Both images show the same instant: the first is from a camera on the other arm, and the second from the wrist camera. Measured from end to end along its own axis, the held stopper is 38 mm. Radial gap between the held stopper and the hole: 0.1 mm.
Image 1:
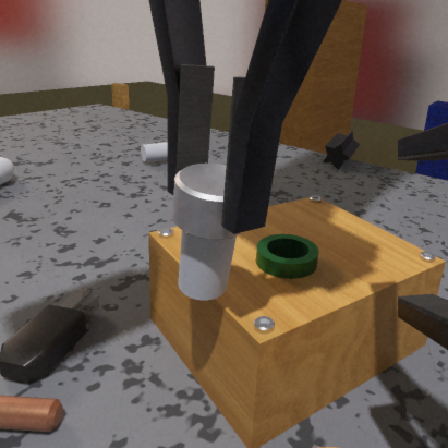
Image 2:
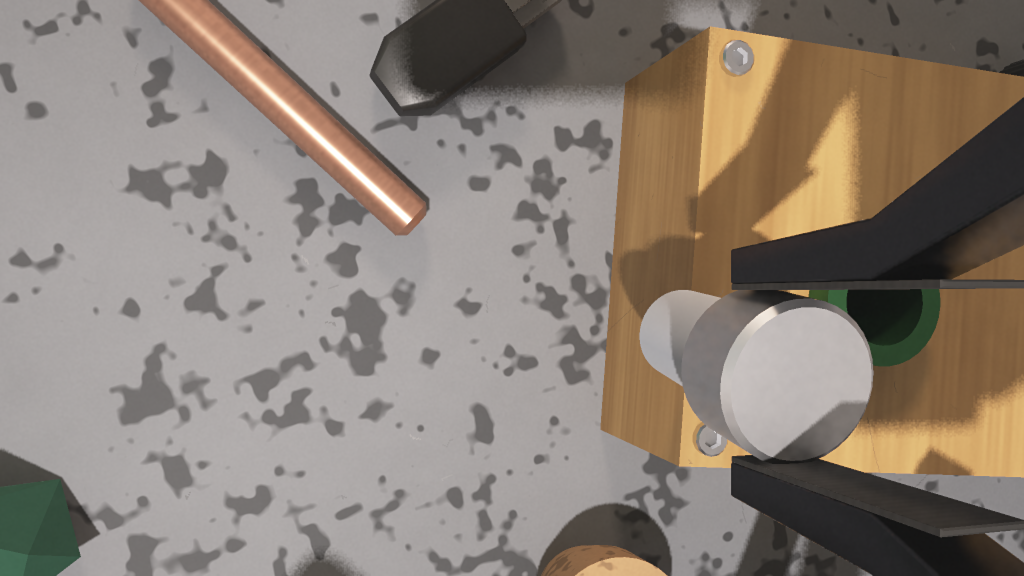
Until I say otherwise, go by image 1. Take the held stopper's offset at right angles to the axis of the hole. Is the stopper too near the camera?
Yes
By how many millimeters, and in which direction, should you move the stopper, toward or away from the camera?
31.7 mm away from the camera
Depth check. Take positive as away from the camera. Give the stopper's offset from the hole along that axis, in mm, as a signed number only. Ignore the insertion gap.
-31.7
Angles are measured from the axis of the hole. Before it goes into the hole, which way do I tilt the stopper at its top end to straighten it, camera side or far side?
Far side
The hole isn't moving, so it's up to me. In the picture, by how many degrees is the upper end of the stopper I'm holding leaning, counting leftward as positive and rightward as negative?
-5°
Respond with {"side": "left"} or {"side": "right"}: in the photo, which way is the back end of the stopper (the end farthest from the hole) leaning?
{"side": "right"}
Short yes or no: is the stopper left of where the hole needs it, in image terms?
Yes
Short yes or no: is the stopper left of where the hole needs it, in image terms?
Yes
